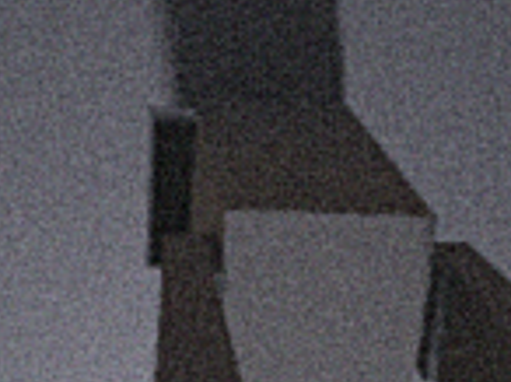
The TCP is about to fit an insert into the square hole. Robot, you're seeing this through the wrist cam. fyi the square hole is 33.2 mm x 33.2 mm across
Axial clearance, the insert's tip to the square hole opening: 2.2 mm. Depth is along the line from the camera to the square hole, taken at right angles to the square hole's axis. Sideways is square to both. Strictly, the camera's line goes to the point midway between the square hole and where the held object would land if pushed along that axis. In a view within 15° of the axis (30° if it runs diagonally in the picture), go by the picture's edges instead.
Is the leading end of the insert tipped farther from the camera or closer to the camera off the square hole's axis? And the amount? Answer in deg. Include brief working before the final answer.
If it were straight, the insert would be seen about 19° from end-on
It's seen about 18° from end-on
Its tail end leans 19 - 18 = 1° closer to the camera, so its leading end points farther from the camera
Final answer: Farther, 1 deg
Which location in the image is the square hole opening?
[233, 190]
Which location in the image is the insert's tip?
[268, 176]
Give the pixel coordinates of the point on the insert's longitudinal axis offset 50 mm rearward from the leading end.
[304, 266]
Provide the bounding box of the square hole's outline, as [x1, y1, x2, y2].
[150, 110, 317, 265]
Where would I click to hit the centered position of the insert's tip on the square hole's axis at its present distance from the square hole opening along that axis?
[234, 193]
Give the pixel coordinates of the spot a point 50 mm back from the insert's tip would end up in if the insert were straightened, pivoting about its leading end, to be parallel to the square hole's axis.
[308, 269]
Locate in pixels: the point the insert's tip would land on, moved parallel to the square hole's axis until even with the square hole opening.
[266, 172]
